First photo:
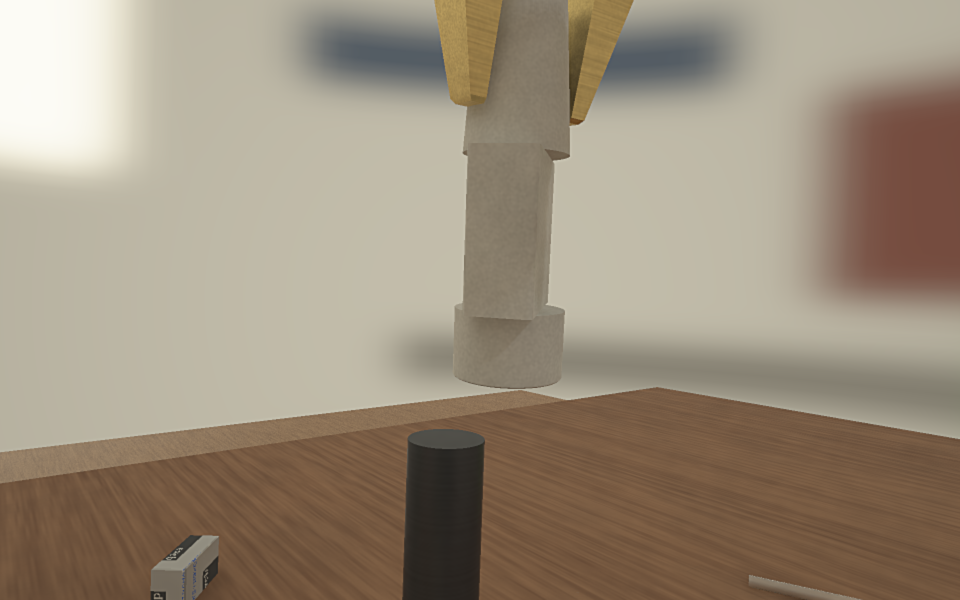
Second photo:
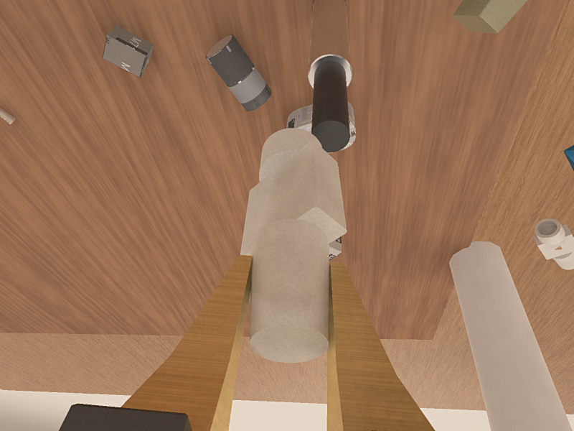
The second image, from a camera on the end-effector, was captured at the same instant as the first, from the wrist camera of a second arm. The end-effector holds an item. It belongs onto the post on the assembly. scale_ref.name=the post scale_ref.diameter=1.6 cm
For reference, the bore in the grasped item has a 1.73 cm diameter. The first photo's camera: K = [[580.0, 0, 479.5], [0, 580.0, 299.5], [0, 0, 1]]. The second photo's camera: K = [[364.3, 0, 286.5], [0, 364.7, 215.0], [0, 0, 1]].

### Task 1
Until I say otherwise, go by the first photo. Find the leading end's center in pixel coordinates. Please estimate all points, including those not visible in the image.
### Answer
(506, 374)
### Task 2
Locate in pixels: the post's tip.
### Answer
(446, 438)
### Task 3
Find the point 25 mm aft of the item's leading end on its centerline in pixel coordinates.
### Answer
(511, 261)
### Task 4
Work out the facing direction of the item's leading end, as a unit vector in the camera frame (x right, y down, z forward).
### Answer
[-0.04, 0.99, 0.12]
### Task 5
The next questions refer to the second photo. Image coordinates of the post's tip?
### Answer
(330, 137)
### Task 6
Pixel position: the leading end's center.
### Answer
(292, 154)
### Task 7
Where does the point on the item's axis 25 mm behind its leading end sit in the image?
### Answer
(291, 196)
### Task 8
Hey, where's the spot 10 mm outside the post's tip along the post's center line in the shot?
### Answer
(330, 152)
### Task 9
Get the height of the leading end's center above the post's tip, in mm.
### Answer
12
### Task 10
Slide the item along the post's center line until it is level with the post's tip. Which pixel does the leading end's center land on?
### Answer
(294, 135)
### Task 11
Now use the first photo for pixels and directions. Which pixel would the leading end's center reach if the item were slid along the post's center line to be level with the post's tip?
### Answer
(504, 430)
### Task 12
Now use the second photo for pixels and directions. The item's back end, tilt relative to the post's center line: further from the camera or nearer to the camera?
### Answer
nearer
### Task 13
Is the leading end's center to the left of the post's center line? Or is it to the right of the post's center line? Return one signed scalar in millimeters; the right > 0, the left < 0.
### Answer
-15
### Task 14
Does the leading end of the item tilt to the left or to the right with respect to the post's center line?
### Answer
left
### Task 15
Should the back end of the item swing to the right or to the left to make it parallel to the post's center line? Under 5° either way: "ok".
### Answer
ok
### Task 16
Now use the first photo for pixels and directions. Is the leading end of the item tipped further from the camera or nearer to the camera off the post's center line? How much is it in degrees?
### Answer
5.6° further
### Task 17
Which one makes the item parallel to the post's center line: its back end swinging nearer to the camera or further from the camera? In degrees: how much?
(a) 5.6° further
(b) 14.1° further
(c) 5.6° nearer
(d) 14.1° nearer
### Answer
a
